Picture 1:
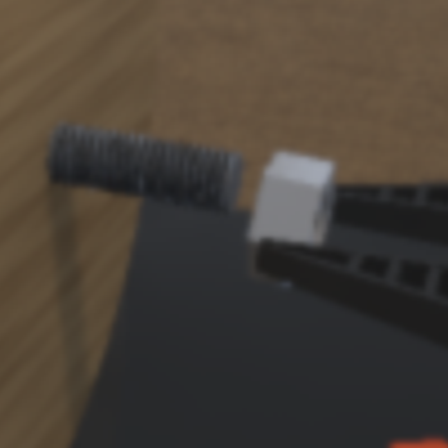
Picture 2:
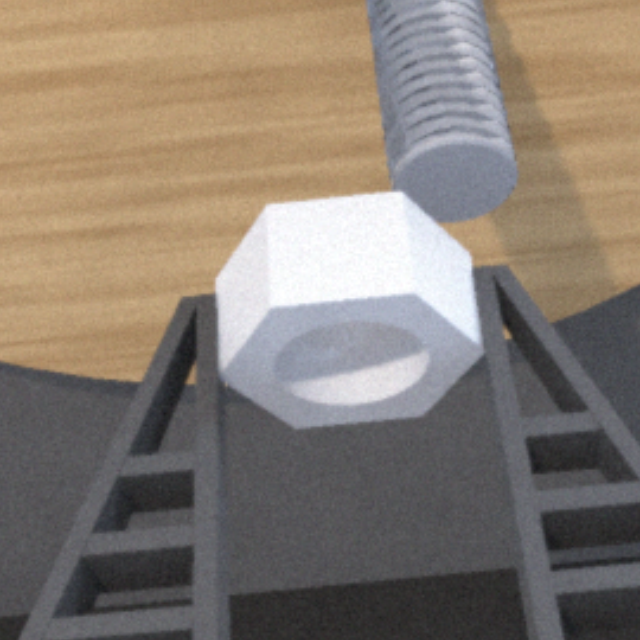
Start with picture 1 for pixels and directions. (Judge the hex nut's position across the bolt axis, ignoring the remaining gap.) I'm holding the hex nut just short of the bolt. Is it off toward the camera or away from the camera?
It's off toward the camera.
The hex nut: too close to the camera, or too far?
Too close
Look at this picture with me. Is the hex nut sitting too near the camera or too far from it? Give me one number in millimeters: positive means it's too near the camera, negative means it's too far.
+10.0 mm
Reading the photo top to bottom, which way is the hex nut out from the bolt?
Toward the bottom
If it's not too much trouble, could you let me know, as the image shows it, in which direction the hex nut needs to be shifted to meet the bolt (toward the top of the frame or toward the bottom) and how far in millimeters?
Toward the top of the frame, 4.4 mm
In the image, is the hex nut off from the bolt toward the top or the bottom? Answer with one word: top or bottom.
bottom
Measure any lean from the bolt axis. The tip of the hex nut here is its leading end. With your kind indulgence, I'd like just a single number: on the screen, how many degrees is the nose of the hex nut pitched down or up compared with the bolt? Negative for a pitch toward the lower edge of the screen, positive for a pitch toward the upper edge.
+3°
